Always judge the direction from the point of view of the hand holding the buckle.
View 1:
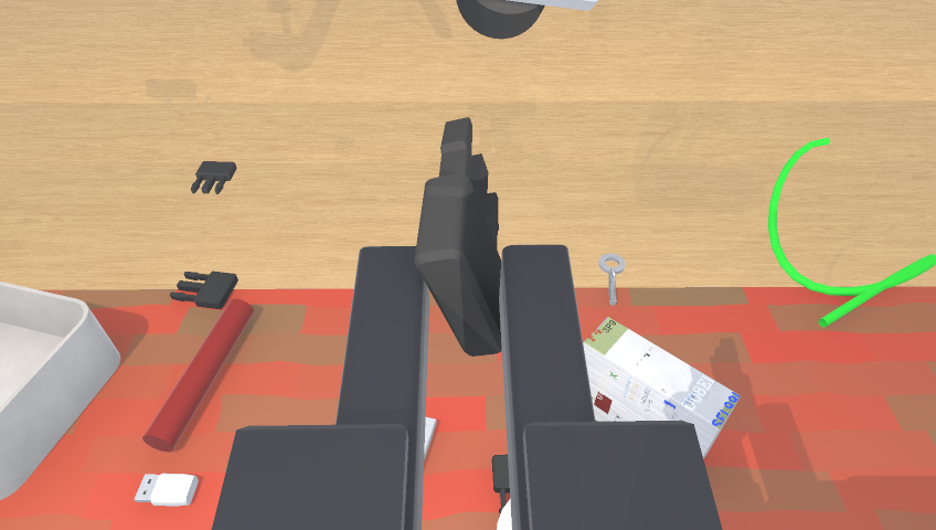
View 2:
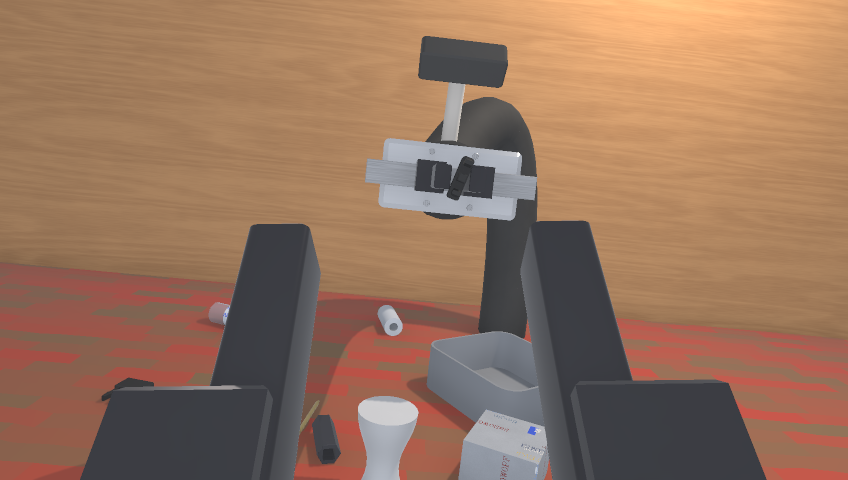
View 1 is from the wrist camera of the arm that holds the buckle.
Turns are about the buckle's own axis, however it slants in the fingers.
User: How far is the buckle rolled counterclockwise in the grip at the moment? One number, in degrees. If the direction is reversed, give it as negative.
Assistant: 17
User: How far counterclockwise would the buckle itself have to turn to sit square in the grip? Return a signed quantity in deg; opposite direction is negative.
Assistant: -17
